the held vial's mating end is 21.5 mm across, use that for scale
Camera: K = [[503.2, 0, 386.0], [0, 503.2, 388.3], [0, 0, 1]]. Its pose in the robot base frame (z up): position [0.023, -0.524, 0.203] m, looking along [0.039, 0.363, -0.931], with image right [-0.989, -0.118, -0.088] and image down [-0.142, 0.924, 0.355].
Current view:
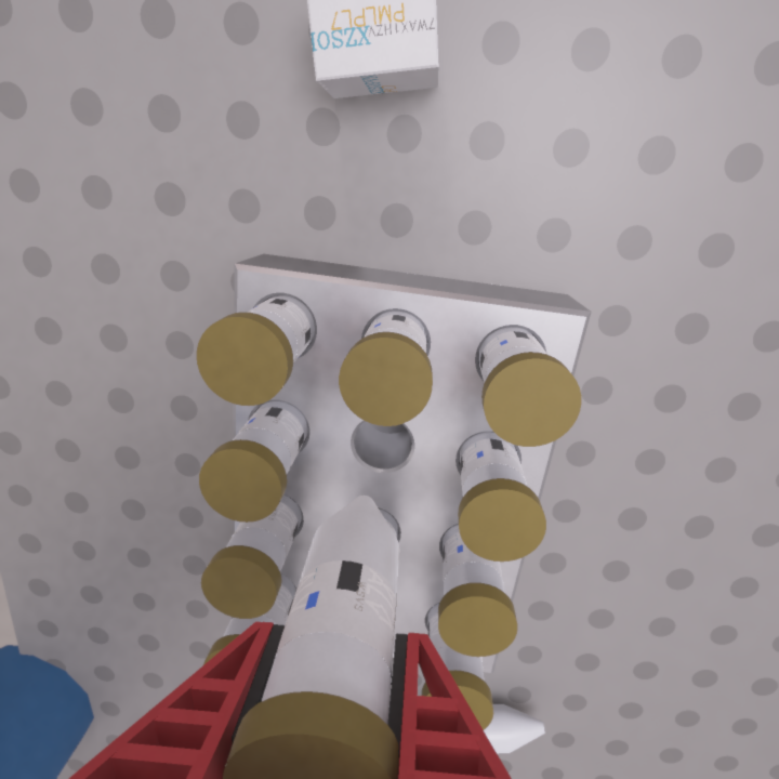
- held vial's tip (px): (364, 503)
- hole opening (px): (382, 444)
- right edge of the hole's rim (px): (411, 451)
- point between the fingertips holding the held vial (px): (340, 639)
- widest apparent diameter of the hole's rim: 59 px
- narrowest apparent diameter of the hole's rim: 52 px
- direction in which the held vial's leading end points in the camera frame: [0.07, -0.37, 0.93]
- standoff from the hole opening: 49.7 mm
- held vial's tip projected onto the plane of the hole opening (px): (381, 427)

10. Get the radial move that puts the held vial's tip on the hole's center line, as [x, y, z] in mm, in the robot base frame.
[-1.2, 6.9, 0.0]

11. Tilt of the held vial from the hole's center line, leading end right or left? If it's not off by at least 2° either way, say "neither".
neither

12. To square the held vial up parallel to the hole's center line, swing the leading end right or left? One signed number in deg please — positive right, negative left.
1

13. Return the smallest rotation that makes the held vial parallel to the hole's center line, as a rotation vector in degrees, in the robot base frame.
[1, 1, 0]

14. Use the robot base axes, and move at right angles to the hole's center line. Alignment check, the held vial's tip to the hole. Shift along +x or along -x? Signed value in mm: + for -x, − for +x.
1.2

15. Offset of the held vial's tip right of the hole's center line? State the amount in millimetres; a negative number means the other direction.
-1.7

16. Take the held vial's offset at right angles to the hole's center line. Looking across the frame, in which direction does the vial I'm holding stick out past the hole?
To the left.

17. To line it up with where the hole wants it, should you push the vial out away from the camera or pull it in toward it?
Push out

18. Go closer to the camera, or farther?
Farther.
